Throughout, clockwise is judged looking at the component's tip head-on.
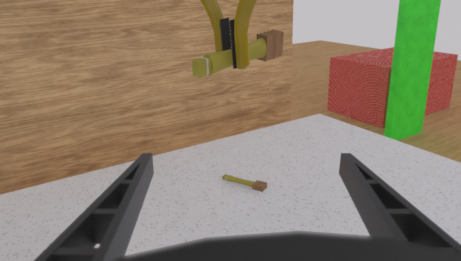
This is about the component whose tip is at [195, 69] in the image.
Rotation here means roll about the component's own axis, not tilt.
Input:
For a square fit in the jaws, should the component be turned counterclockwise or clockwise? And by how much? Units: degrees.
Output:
6° counterclockwise
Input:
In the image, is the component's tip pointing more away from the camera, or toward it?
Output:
toward
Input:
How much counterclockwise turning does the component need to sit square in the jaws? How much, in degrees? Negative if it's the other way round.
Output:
6
